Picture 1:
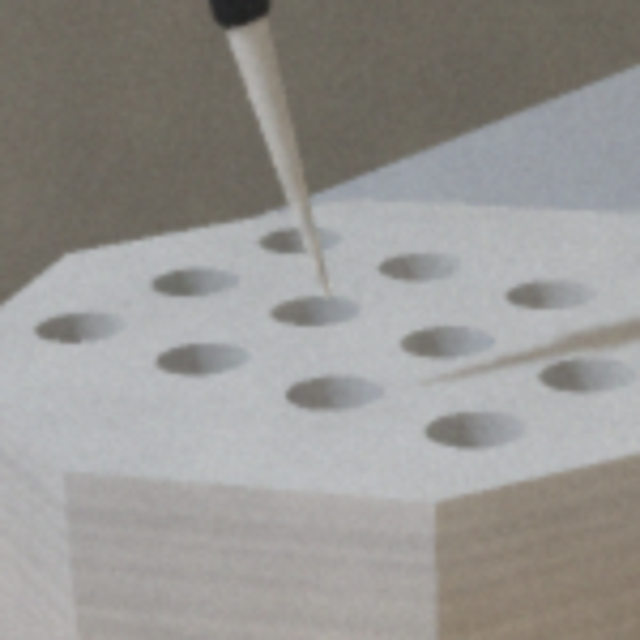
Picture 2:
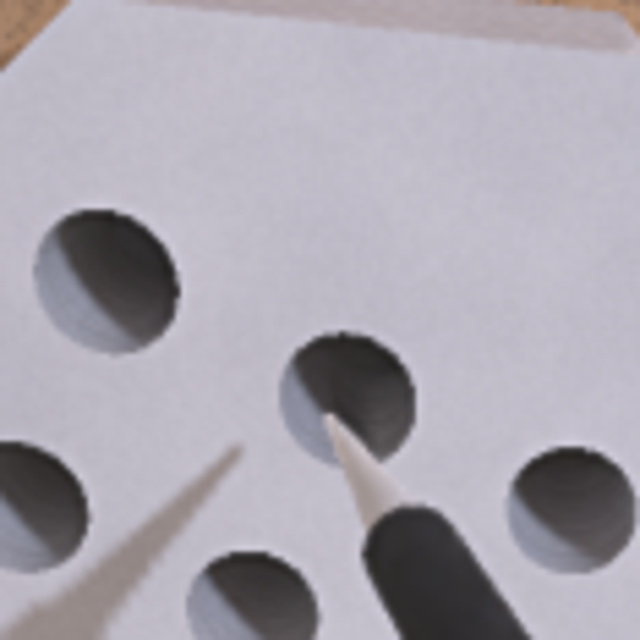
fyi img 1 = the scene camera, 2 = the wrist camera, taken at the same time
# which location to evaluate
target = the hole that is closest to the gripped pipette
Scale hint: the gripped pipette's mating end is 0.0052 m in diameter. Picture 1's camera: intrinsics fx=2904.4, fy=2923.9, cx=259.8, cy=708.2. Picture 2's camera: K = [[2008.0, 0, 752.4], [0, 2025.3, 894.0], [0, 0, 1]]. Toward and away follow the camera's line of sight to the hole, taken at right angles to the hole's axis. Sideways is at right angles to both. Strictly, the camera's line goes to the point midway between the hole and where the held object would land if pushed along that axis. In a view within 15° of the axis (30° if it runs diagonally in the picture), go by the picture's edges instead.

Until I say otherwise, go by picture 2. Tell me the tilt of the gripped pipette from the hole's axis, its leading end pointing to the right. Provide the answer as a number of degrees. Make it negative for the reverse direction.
-13
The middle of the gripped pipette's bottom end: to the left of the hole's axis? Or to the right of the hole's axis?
left
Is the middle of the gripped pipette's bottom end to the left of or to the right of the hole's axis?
left
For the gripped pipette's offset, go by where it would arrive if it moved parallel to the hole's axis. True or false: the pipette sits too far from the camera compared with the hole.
False
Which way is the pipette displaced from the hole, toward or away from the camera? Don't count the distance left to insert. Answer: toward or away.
toward
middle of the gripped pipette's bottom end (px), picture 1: [327, 297]
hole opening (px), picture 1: [334, 393]
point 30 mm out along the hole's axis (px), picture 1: [323, 161]
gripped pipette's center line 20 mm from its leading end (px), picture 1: [281, 143]
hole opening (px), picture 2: [348, 401]
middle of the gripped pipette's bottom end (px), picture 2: [330, 419]
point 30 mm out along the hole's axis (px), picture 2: [316, 501]
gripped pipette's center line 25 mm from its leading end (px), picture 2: [383, 506]
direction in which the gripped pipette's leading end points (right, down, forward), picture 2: [-0.33, -0.46, 0.82]
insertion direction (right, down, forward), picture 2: [-0.09, -0.47, 0.88]
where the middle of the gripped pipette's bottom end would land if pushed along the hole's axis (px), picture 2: [343, 380]
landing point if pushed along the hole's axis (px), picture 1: [332, 398]
